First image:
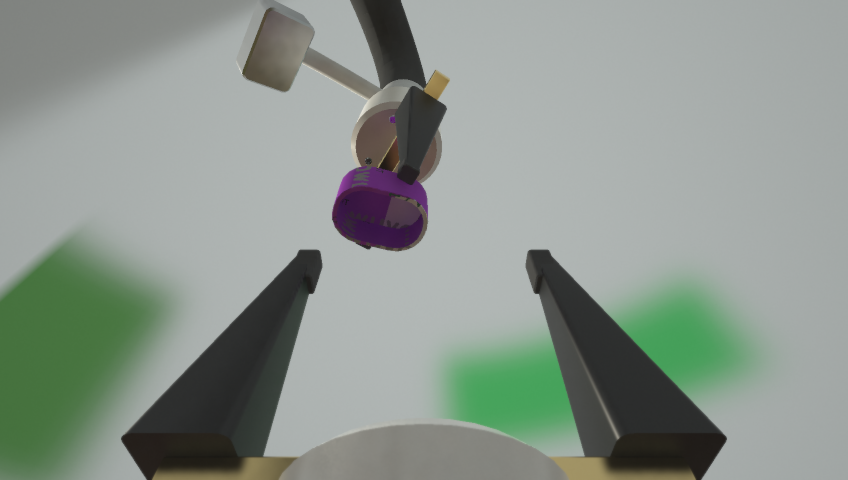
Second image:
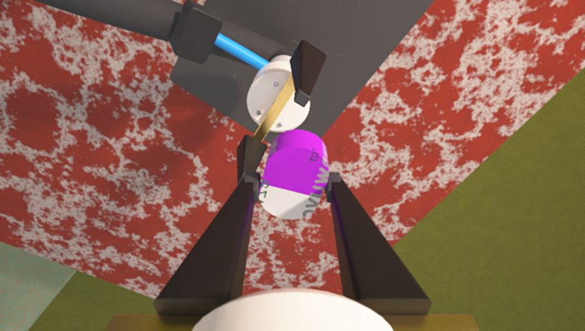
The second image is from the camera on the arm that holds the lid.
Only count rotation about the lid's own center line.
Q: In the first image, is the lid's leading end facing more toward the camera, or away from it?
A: toward
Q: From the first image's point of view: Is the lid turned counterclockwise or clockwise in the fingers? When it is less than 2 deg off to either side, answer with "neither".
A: counterclockwise
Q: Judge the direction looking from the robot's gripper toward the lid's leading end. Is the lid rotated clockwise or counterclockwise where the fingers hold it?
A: clockwise
